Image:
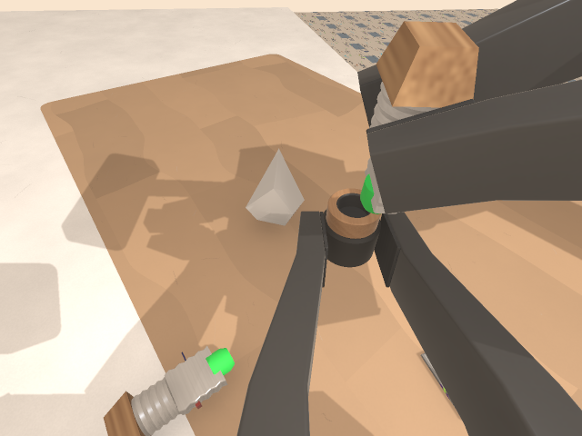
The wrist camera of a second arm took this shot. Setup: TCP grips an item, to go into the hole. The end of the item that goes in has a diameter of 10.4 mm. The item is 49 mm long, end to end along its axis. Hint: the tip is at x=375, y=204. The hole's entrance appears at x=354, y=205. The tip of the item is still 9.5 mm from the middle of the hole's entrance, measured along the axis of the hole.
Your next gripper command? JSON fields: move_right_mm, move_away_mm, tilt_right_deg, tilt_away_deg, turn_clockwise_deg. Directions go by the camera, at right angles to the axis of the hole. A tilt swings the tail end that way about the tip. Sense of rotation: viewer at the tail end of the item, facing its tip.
{"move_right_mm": -6.4, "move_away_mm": 8.2, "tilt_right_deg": -3, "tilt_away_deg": 5, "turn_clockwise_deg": 0}
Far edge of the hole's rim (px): x=357, y=194
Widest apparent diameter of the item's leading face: 26 px
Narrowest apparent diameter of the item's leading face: 18 px
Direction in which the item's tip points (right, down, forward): [-0.02, 0.62, 0.78]
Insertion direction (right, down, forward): [0.00, 0.70, 0.72]
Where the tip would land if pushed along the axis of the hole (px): x=369, y=225
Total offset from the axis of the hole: 10.4 mm
